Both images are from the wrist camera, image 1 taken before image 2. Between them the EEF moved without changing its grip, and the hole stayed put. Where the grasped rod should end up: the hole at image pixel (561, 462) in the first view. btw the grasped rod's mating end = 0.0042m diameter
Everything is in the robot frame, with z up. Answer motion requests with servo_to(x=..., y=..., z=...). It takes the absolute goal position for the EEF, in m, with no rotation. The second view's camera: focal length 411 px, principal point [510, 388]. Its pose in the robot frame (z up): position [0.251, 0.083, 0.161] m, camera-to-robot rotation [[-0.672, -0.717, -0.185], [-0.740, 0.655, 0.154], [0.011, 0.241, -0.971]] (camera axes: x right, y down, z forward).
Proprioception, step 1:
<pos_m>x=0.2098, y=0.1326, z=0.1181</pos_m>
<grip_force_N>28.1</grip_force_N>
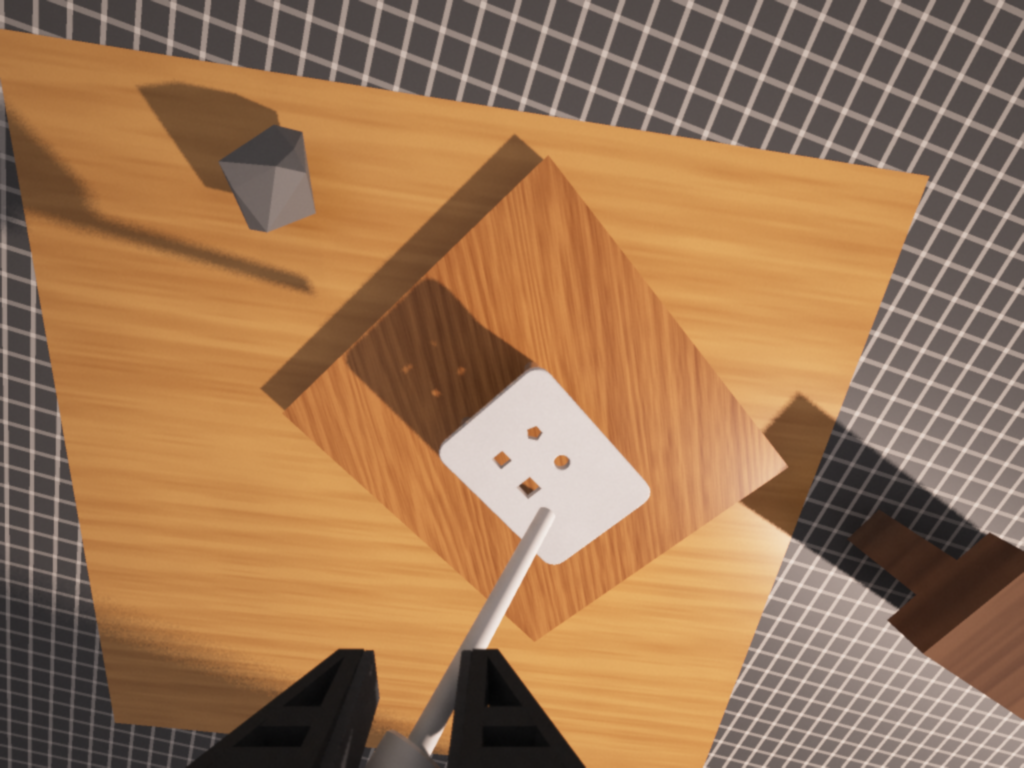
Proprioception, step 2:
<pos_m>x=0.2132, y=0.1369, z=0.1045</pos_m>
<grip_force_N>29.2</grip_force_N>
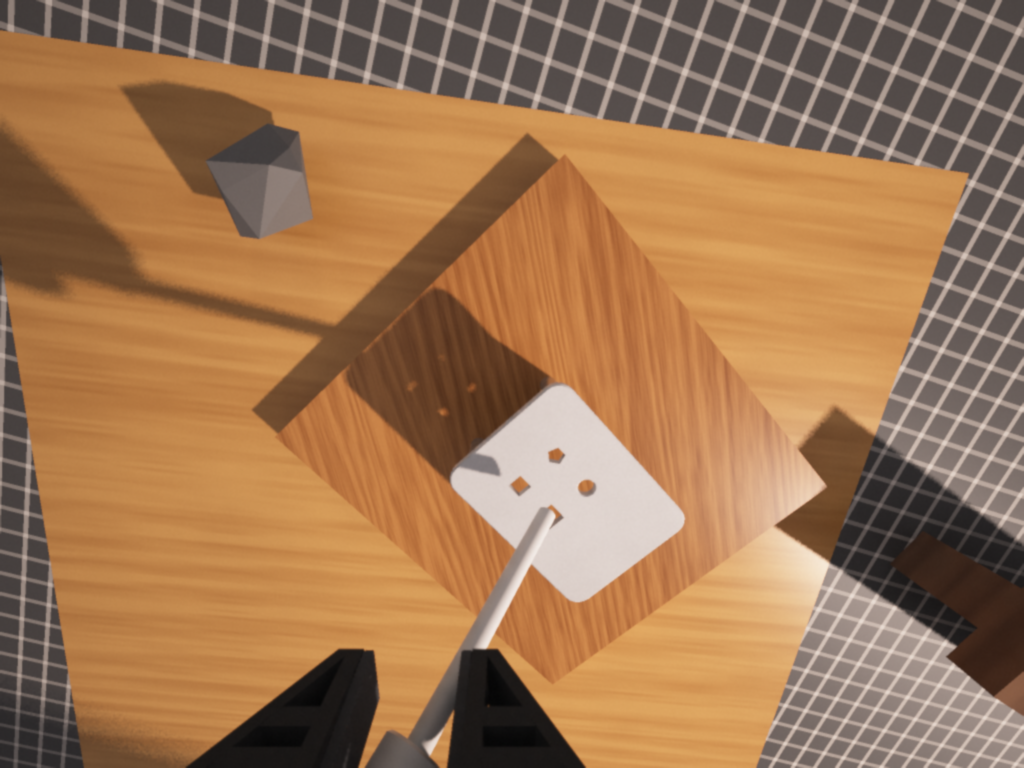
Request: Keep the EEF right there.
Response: servo_to(x=0.2132, y=0.1369, z=0.1045)
